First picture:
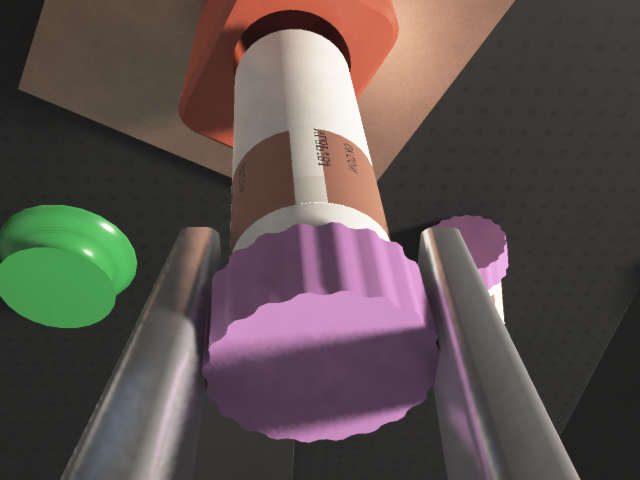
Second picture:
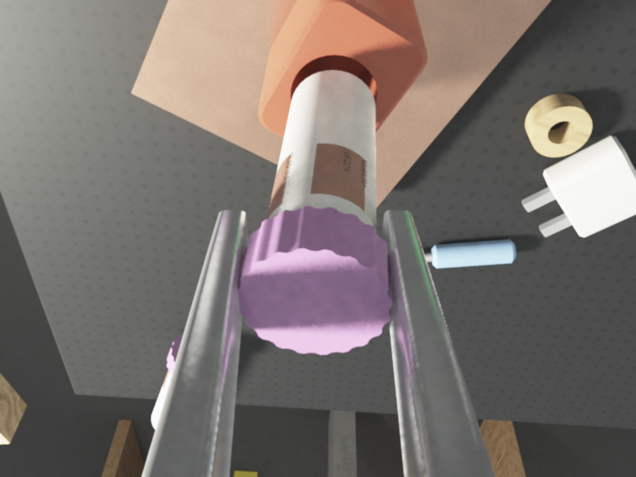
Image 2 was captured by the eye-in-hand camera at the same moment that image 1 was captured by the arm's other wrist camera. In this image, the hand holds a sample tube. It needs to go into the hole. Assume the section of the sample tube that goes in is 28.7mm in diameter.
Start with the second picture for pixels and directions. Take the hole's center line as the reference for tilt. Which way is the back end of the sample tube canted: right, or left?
It's canted left.
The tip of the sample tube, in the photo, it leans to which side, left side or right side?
right
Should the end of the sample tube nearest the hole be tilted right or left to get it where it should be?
left
